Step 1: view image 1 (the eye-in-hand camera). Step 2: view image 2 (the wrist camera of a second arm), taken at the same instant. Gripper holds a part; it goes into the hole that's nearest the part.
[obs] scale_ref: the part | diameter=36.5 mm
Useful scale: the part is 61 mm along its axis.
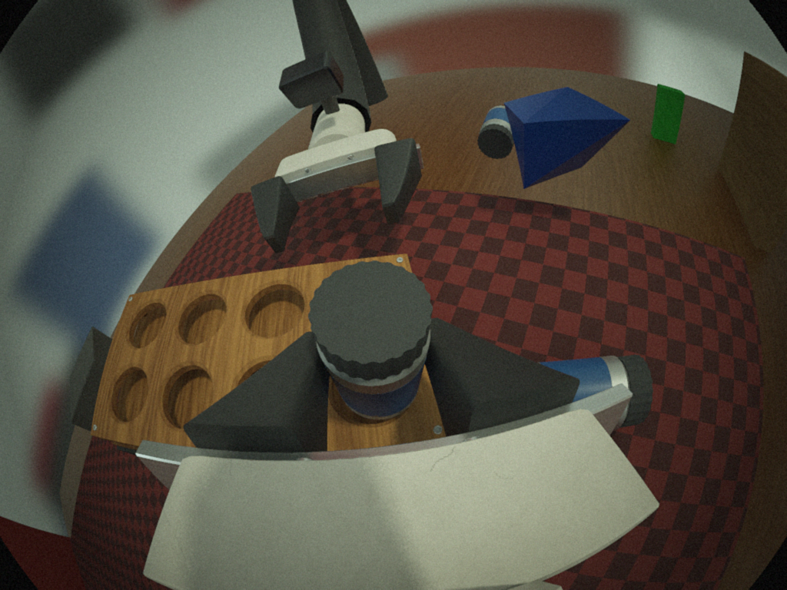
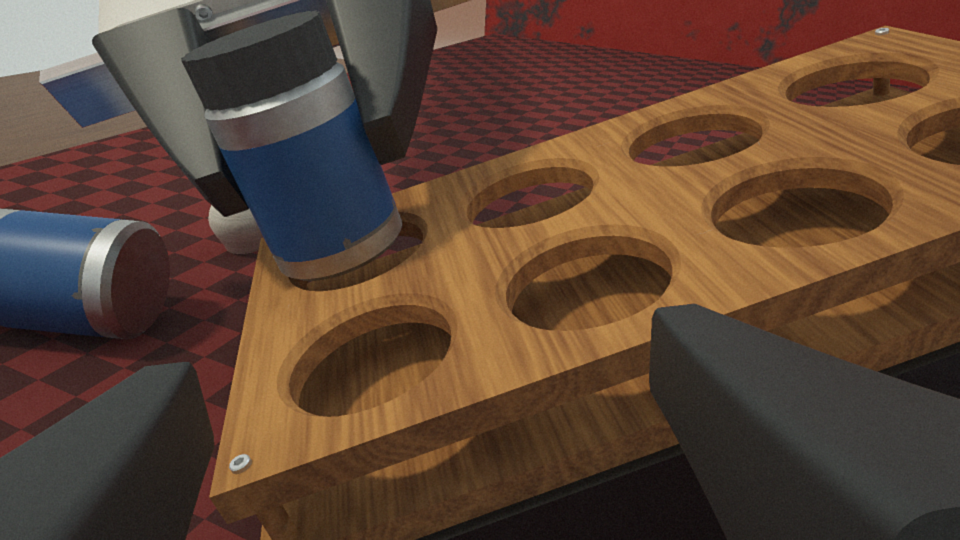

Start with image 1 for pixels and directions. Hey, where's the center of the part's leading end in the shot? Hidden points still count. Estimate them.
(378, 382)
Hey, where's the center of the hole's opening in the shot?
(370, 384)
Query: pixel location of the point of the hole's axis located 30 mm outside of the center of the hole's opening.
(365, 357)
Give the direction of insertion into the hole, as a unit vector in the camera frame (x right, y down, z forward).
[0.00, 0.61, 0.80]
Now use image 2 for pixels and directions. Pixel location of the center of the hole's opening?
(357, 248)
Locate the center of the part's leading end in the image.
(343, 248)
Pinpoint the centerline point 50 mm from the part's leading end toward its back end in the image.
(270, 79)
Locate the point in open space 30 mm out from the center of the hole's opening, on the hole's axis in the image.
(317, 153)
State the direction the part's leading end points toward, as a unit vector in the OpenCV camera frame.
[0.27, 0.83, 0.48]
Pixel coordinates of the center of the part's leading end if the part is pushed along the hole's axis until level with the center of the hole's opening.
(345, 252)
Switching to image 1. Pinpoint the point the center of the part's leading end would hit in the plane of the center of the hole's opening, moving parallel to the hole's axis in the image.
(378, 383)
